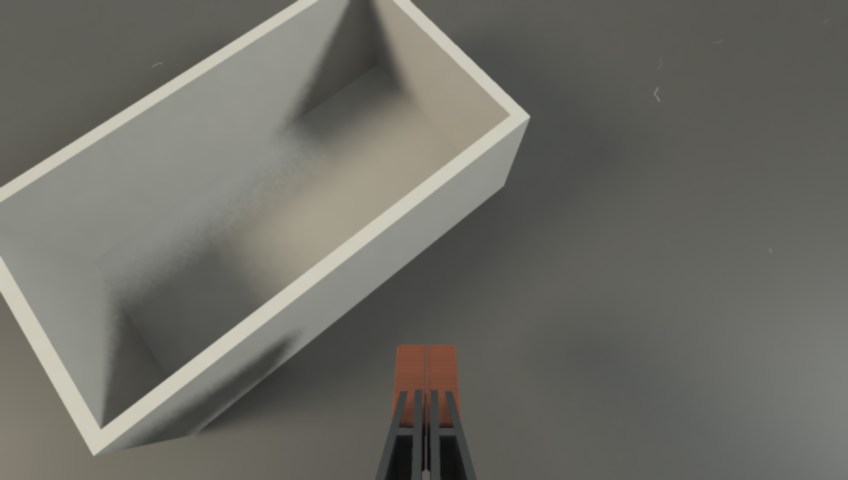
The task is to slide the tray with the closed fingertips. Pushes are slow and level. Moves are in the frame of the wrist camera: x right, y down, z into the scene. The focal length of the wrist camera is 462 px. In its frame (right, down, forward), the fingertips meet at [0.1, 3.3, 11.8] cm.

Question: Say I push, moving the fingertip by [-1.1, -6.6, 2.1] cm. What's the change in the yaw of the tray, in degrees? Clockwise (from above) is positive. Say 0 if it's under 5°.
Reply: -24
